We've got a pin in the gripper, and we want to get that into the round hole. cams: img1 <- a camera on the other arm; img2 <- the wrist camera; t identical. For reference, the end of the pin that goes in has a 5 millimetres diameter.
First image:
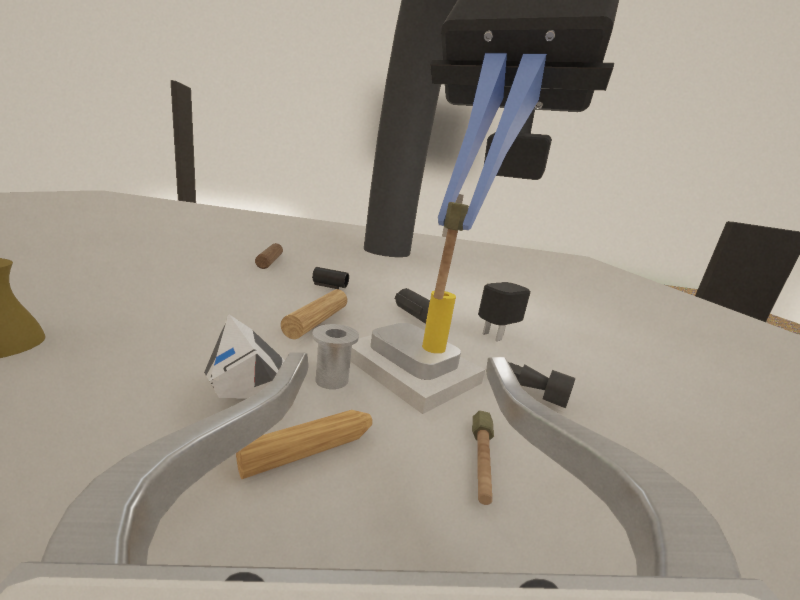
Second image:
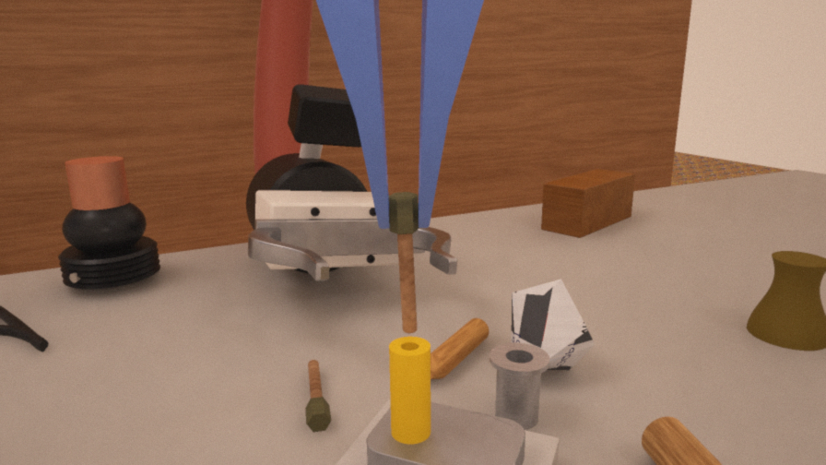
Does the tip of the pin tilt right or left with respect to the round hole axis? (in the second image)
Right
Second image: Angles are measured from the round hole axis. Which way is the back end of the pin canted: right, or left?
It's canted left.
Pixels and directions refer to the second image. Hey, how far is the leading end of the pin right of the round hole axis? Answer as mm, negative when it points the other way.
0
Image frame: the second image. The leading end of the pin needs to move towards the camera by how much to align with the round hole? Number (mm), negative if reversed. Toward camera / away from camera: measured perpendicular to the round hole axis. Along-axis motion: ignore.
10
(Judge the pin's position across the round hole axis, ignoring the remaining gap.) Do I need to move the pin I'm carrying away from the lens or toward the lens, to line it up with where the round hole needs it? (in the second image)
I need to move it toward the lens.
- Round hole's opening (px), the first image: (443, 294)
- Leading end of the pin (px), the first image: (438, 297)
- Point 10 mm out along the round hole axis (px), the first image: (447, 276)
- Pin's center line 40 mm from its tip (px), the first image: (455, 218)
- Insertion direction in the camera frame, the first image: [-0.14, 0.94, 0.31]
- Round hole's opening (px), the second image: (409, 345)
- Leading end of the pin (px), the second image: (410, 330)
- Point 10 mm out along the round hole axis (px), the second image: (409, 317)
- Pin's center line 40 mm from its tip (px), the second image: (403, 216)
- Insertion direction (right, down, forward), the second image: [0.01, 0.96, 0.28]
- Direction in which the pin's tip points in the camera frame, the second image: [0.05, 0.96, 0.28]
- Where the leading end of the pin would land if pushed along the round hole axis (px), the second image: (410, 331)
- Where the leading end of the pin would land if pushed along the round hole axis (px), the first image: (437, 298)
